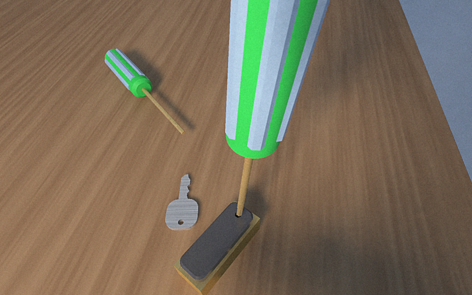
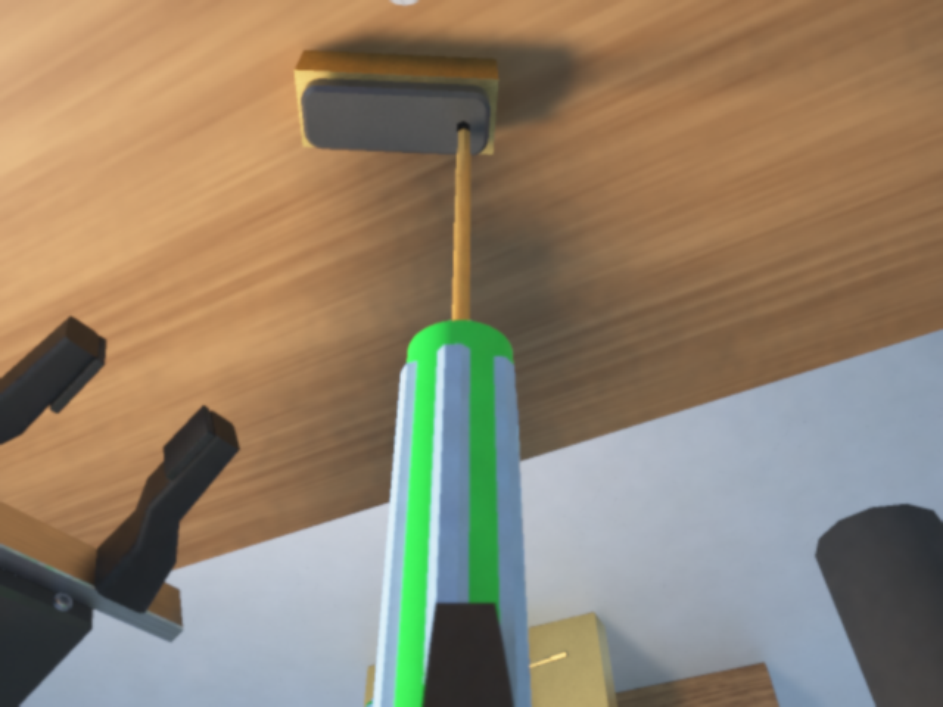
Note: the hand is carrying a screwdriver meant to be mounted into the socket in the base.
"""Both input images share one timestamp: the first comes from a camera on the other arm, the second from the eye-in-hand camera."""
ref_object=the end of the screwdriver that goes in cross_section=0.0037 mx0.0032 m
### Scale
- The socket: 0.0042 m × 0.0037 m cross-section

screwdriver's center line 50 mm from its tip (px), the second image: (462, 259)
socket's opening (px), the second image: (463, 127)
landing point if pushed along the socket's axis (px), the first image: (239, 215)
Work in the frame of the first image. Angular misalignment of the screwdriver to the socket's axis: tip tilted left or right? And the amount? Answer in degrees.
left, 5°
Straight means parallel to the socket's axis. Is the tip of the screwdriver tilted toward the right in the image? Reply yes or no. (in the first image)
no
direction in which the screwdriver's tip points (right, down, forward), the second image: [0.00, -0.76, 0.65]
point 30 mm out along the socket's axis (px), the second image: (463, 181)
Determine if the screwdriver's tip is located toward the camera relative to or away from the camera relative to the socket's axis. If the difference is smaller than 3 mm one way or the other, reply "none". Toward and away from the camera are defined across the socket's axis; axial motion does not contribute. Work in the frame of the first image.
none
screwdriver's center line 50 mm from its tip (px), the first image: (246, 172)
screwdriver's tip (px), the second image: (464, 134)
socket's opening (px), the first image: (238, 214)
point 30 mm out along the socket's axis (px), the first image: (235, 188)
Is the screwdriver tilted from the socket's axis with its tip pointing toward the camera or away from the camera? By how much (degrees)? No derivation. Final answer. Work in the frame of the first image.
away, 6°
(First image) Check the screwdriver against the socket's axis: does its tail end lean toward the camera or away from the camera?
toward
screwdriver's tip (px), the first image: (239, 213)
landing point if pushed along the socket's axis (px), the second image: (464, 130)
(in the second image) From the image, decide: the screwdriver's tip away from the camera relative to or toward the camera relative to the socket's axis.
away
